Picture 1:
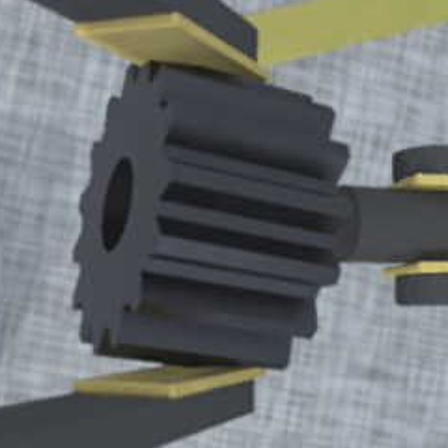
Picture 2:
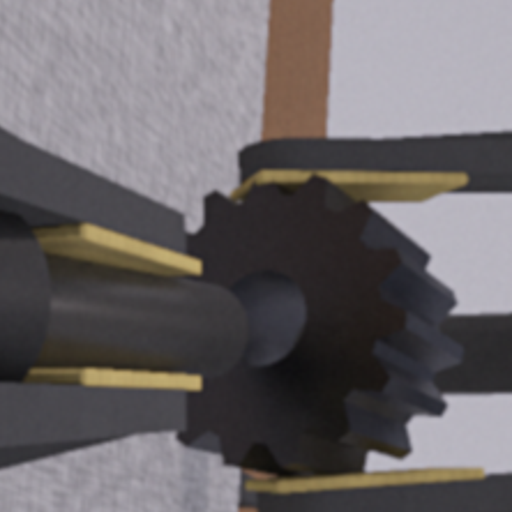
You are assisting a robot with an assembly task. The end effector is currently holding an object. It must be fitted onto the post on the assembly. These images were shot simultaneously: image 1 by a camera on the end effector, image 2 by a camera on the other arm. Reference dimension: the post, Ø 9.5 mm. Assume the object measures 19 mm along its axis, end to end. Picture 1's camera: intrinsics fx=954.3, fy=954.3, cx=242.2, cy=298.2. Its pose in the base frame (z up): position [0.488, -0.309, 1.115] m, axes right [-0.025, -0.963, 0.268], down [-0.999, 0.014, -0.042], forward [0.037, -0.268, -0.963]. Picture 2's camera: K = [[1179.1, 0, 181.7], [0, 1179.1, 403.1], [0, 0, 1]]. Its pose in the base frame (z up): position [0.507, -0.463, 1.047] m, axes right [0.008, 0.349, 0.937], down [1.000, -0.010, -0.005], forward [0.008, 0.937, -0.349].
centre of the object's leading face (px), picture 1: [276, 236]
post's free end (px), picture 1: [340, 223]
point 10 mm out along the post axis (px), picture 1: [265, 221]
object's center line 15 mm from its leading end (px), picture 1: [154, 211]
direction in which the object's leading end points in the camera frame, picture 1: [0.90, 0.15, 0.41]
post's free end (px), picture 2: [205, 331]
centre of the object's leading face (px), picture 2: [260, 317]
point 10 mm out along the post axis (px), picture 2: [248, 336]
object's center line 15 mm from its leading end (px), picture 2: [316, 343]
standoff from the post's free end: 9.4 mm
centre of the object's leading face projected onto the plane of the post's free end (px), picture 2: [221, 311]
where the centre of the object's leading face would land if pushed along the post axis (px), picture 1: [348, 238]
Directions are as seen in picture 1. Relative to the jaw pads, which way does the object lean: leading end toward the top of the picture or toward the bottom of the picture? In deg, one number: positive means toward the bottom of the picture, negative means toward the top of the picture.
8
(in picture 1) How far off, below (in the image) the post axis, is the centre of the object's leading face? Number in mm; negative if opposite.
1.7
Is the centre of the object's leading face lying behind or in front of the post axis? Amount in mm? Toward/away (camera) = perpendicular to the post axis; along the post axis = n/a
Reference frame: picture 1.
in front, 2.0 mm
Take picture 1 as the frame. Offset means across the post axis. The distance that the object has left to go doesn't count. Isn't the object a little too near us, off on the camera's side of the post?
Yes
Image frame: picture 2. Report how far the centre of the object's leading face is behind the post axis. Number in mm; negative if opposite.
-1.4
